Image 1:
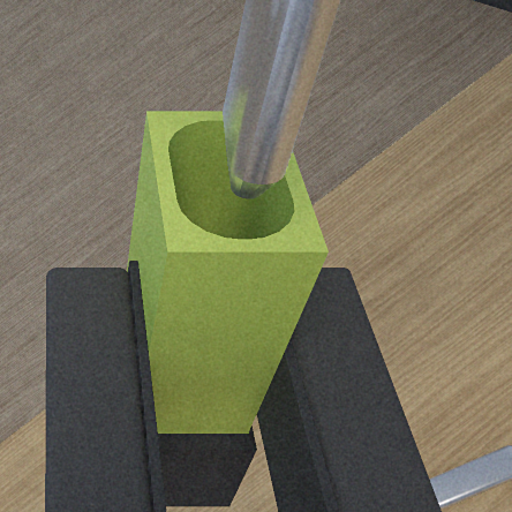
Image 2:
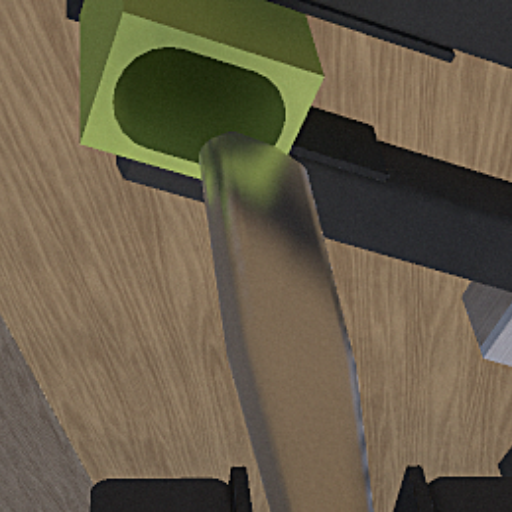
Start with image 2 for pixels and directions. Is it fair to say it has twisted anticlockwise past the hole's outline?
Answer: No
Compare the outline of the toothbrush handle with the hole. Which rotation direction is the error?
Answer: Clockwise
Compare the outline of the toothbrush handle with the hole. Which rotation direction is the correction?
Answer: Counterclockwise
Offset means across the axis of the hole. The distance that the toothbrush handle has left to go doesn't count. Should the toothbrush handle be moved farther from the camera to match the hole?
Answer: No
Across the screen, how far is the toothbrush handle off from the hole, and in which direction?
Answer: 5 mm to the right
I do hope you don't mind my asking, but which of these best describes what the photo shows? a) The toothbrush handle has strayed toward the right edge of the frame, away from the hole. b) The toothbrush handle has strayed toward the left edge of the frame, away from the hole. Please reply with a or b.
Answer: a
